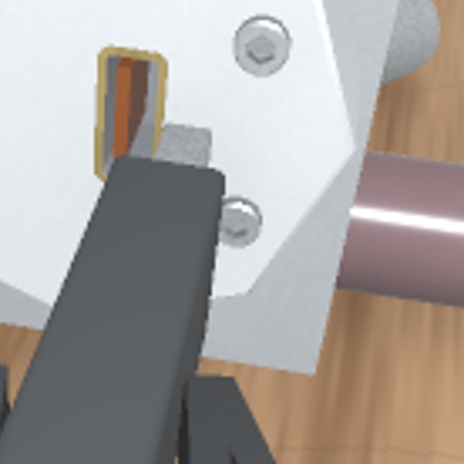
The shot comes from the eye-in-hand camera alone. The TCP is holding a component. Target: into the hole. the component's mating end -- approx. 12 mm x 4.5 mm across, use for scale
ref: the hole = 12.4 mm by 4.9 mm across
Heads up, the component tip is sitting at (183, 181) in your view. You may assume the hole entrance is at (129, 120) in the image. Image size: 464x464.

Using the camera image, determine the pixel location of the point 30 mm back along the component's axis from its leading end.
(123, 376)

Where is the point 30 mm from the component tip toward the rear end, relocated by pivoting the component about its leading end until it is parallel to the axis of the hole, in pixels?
(123, 376)

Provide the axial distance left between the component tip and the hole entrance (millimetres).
2 mm

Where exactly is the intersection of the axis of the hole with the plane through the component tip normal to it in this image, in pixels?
(126, 127)

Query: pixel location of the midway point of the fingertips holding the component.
(95, 404)

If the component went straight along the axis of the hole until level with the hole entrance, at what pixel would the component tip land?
(186, 173)

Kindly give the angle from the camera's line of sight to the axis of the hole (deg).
29°

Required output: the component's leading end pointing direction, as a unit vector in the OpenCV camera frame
[0.16, -0.65, 0.74]

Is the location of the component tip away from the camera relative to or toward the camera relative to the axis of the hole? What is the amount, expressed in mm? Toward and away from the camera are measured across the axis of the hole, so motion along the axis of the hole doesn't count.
Away, 3 mm

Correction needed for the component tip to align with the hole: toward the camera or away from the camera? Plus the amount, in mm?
Toward, 3 mm

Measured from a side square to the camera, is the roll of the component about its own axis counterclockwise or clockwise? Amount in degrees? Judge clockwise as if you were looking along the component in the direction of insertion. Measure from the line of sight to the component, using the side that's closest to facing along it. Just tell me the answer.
Counterclockwise, 10°
